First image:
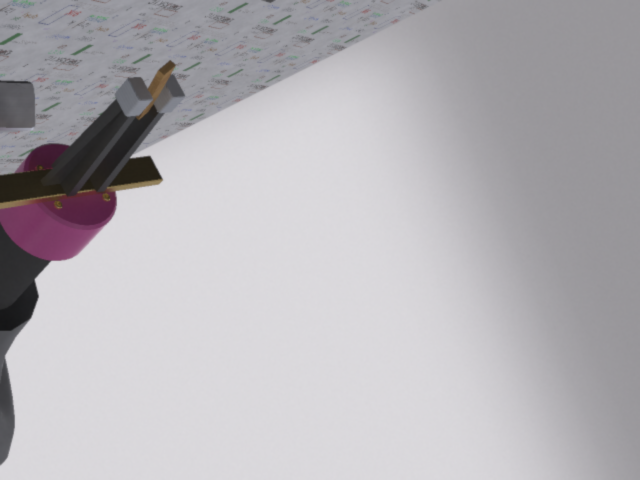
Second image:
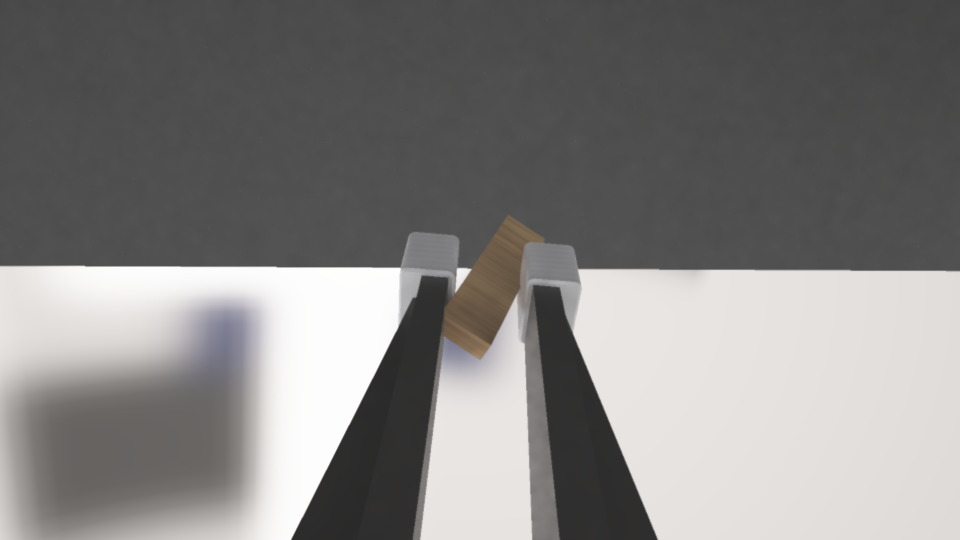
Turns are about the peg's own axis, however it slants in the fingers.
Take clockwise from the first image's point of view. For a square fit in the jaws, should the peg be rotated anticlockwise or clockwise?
Clockwise
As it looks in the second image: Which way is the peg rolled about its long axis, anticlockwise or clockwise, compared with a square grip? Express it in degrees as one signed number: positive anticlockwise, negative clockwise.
-23.7
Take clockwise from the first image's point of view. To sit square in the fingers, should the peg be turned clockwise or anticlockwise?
Clockwise
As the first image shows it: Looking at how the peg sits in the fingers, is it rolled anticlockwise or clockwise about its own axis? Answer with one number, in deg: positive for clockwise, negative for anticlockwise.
-23.7
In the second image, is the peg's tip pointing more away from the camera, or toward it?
Away
